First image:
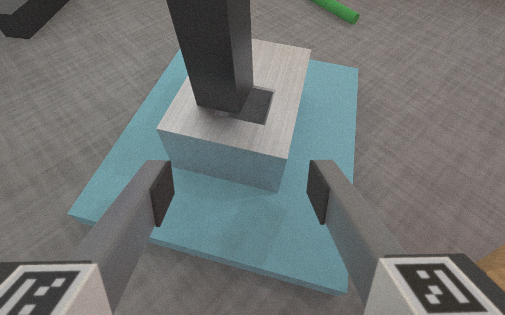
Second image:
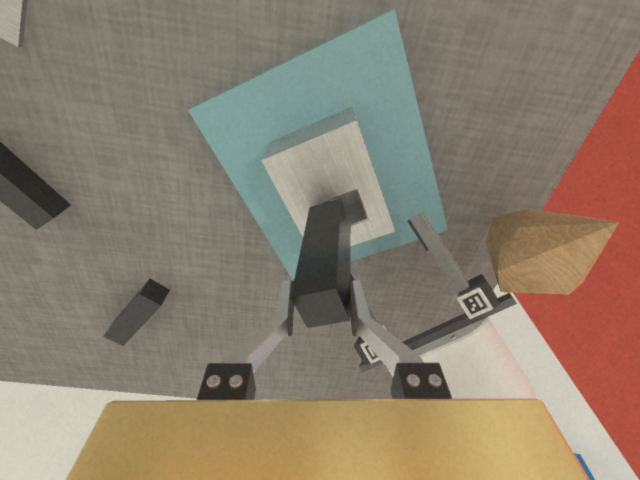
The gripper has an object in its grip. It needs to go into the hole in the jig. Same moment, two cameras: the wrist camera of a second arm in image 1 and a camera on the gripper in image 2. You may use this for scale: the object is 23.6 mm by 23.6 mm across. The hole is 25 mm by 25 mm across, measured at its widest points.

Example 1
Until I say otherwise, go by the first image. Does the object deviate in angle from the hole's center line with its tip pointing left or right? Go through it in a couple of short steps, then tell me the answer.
Tip at (226, 94)
30 mm back along its center line: (217, 44)
If it were straight, that would be at (222, 45)
The difference has a component of 4.7 px left
At about 2.26 px/mm, that's 4.7 / 2.26 = 2.1 mm
Its rear end leans asin(2.1 / 30) = 4° that way, so its tip points right
So: right
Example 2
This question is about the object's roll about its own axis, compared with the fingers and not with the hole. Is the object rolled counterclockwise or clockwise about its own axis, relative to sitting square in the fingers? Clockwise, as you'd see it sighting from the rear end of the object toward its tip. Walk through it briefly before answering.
Across its tip, its midline runs from (206, 90) to (246, 99)
Square in the fingers, that would run from (210, 86) to (242, 104)
So it's rolled about 20° counterclockwise
So: counterclockwise
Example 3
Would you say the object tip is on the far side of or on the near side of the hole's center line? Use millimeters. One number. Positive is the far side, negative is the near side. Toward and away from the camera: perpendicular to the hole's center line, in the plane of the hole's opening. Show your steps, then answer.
The first image: tip at (226, 94), hole at (246, 101)
The second image: tip at (330, 216), hole at (345, 211)
Let g be the gap along the axis, d the offset away from the first image's camera, and s the offset to the right in the first image
s ≈ -10.7 mm
In the first image it looks 3.2 mm out along the axis: 0.71 g + 0.71 d + 0.04 s = 3.2
In the second image it looks 2.6 mm out along the axis: 0.5 g - 0.73 d - 0.47 s = 2.6
Solving: g = 1.1 mm, d = 4.1 mm
So: 4.1
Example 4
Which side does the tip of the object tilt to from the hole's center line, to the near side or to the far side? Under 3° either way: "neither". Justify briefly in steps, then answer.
If it were straight, the object would be seen about 46° from end-on
It's seen about 48° from end-on
Its rear end leans 48 - 46 = 2° to the far side, so its tip points to the near side
So: neither
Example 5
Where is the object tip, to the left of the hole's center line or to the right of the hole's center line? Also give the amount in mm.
10.7 mm left
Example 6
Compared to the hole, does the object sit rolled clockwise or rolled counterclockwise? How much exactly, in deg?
4° clockwise
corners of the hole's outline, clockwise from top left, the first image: (230, 81), (273, 90), (263, 123), (216, 113)
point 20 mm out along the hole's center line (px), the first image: (246, 71)
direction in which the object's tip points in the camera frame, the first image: [0.04, 0.57, 0.82]
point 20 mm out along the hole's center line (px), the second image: (347, 226)
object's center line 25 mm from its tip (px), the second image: (328, 236)
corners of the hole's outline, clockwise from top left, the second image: (322, 202), (356, 190), (367, 219), (335, 230)
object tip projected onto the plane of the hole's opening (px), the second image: (330, 215)
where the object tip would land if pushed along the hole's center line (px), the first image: (226, 96)
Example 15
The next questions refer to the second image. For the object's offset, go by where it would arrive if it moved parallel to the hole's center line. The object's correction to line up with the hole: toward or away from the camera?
Toward
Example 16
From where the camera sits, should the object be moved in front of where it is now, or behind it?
in front
